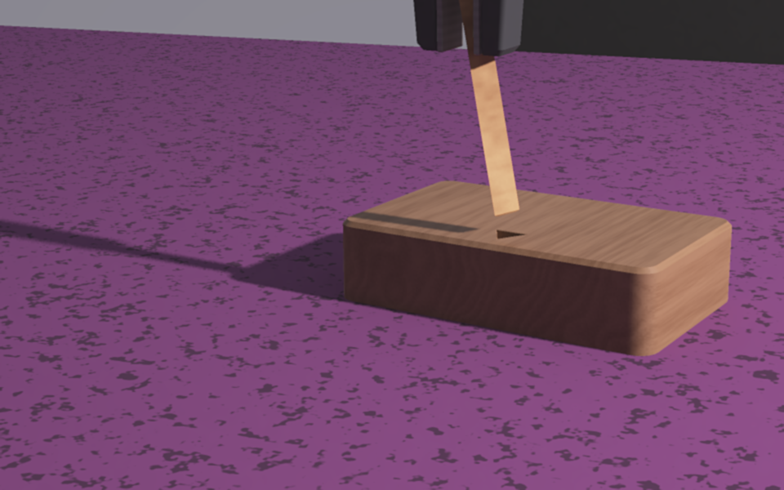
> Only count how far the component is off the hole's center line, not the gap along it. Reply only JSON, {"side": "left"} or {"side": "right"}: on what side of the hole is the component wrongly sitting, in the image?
{"side": "left"}
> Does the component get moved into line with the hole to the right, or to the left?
right
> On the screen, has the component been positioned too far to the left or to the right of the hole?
It has been positioned too far to the left.
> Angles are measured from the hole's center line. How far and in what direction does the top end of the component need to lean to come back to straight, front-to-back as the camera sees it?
5° toward the camera
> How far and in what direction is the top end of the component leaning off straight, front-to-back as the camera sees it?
5° away from the camera
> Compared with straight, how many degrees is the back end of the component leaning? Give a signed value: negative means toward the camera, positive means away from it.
+5°
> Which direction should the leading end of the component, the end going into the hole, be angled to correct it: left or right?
left
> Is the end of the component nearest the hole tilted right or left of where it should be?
right
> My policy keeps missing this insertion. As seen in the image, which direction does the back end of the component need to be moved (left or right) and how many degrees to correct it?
Right, 10 degrees
